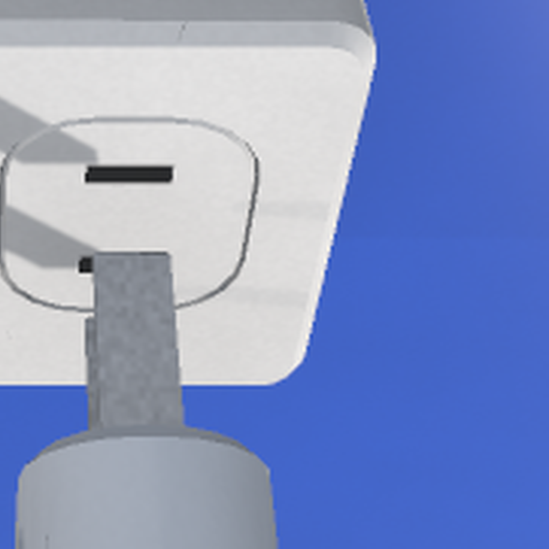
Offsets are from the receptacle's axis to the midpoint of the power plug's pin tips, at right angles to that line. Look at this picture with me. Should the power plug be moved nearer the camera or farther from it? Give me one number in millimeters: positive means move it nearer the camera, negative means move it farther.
+3.3 mm

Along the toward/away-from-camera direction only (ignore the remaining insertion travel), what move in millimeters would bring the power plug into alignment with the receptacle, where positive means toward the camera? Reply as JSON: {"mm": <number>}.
{"mm": 3.3}

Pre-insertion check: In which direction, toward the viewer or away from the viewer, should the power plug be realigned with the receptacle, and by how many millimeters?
Toward the viewer, 3.3 mm

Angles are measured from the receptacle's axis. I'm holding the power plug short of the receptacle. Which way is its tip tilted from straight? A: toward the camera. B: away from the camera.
A

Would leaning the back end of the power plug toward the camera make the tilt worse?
No
